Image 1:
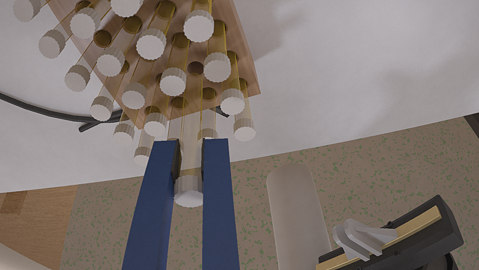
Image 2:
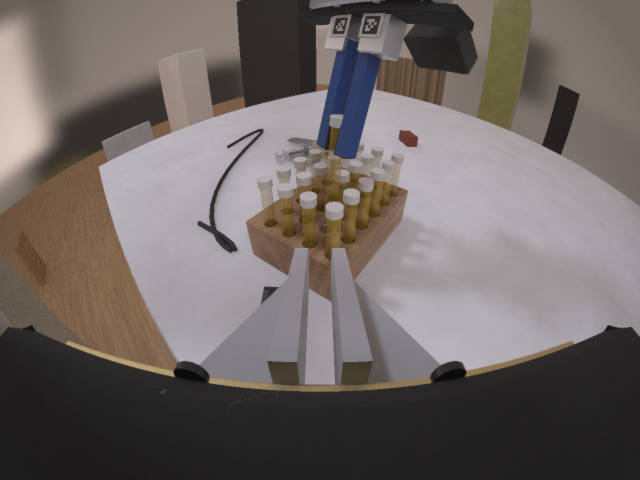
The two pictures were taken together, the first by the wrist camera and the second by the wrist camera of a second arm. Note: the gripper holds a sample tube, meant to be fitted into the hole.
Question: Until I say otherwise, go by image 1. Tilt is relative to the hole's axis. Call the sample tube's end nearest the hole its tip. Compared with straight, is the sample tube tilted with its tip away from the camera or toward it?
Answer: It's tilted with its tip away from the camera.
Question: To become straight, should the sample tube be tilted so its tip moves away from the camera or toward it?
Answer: It should be tilted so its tip moves toward the camera.
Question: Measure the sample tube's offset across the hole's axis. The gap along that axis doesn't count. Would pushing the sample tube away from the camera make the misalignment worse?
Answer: No
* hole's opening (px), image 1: (195, 69)
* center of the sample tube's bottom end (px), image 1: (194, 79)
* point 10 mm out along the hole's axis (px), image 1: (194, 79)
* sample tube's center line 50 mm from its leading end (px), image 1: (191, 145)
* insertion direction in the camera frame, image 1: [-0.08, -0.74, 0.67]
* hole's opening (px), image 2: (325, 228)
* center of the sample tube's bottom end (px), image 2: (330, 211)
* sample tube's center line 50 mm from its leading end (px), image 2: (335, 152)
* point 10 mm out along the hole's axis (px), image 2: (326, 218)
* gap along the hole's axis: 15.2 mm
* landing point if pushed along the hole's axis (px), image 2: (329, 227)
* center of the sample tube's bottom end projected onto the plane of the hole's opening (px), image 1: (195, 64)
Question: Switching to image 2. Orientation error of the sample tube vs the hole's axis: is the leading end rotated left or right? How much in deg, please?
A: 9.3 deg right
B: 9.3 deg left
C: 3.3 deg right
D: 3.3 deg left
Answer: D
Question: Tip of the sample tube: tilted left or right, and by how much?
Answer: Left by 3.3°
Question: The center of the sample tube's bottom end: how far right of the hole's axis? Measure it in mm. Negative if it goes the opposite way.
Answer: 3.2
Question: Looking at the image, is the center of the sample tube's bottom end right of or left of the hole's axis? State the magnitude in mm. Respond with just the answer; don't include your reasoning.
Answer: right, 3.2 mm
